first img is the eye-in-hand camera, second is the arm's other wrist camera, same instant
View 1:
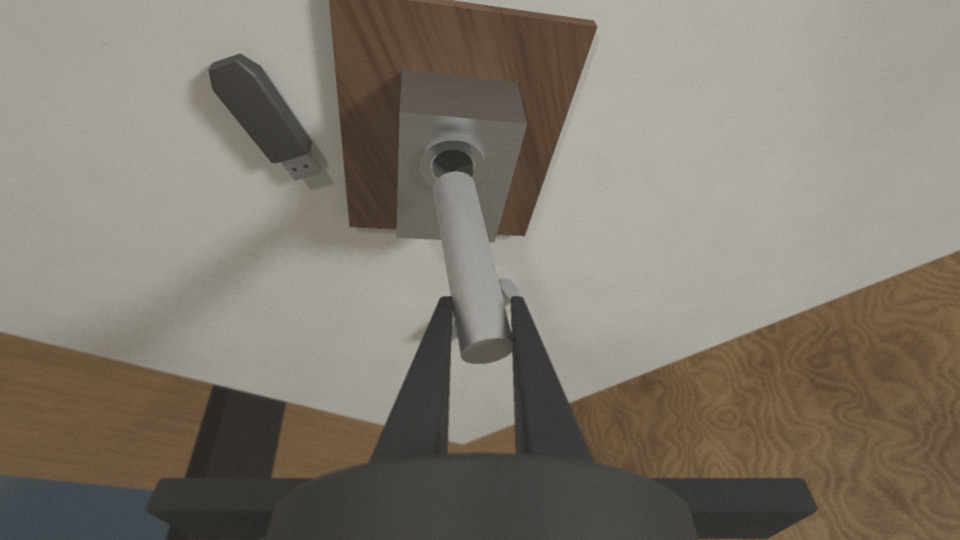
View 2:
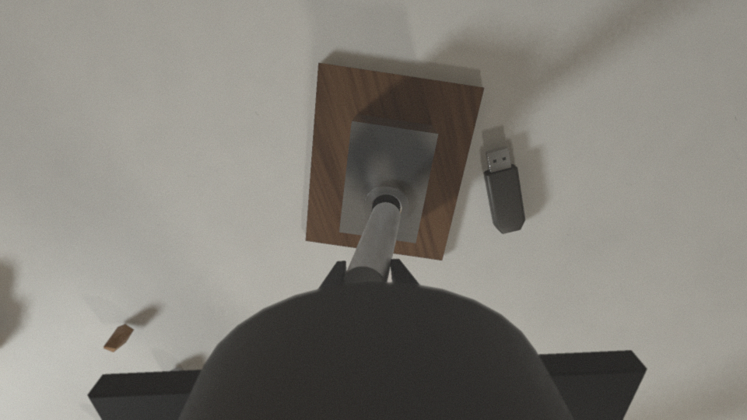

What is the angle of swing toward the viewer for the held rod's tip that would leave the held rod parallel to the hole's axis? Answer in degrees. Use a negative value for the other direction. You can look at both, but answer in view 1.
-1.8

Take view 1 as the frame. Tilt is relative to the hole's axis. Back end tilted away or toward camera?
away

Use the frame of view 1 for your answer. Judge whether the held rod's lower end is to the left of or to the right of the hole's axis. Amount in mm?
0.0 mm

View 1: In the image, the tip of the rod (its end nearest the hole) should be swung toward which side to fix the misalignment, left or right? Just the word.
right

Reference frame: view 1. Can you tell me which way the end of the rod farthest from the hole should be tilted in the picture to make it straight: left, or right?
Left
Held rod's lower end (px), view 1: (453, 187)
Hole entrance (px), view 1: (452, 168)
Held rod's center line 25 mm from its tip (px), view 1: (465, 243)
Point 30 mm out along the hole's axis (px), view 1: (456, 229)
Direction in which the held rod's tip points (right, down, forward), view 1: [-0.18, -0.79, 0.59]
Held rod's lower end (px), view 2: (385, 216)
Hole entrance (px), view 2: (386, 208)
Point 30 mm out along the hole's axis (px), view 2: (385, 233)
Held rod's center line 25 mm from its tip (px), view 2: (379, 237)
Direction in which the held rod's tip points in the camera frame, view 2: [0.14, -0.34, 0.93]
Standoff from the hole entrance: 10.6 mm
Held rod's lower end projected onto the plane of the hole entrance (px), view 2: (386, 208)
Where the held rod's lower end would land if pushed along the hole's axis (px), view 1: (452, 168)

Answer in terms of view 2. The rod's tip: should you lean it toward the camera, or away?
toward

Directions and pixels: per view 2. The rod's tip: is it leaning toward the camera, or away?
away
